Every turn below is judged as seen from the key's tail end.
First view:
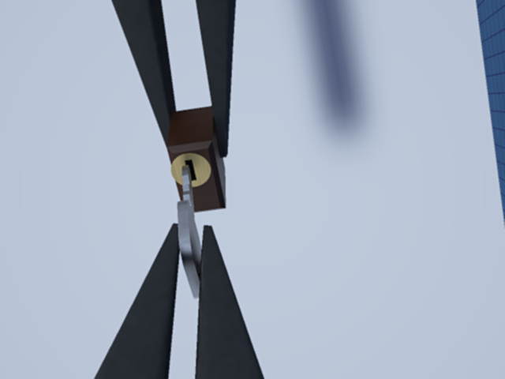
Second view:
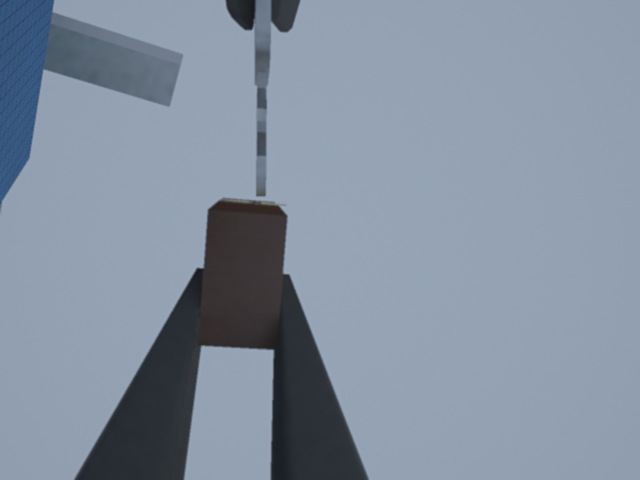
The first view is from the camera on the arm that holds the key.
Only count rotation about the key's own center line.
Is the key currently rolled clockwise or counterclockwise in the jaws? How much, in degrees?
14 degrees counterclockwise
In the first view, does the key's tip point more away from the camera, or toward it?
away
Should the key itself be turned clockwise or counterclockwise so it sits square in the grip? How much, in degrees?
14 degrees clockwise
